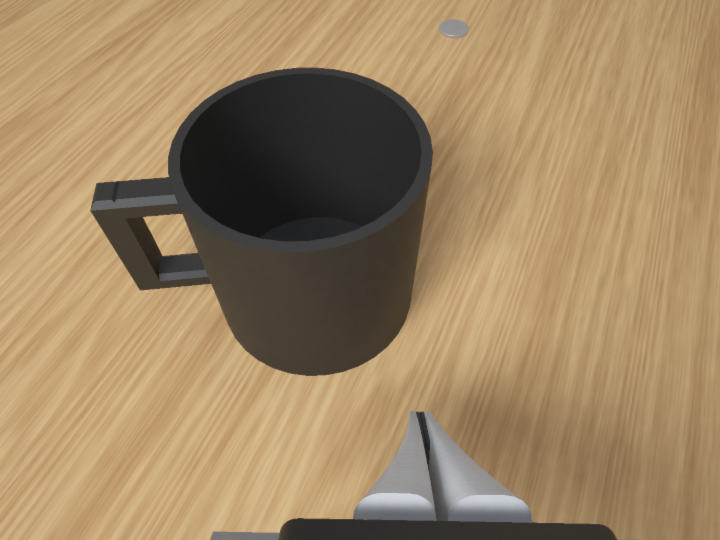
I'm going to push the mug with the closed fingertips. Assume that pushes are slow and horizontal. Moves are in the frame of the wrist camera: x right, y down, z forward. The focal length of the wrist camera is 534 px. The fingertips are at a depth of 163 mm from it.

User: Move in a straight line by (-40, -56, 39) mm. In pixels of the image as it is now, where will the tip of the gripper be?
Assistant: (300, 252)

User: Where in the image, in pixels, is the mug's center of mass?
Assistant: (296, 242)

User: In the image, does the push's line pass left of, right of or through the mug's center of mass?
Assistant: Through it

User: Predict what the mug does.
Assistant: It slides along with almost no turn.

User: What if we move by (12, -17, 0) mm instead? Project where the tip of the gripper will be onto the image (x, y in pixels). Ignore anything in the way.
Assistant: (457, 377)

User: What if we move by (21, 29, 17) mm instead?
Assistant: (474, 501)

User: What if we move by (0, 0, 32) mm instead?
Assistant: (409, 405)

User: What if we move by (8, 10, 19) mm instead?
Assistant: (435, 443)
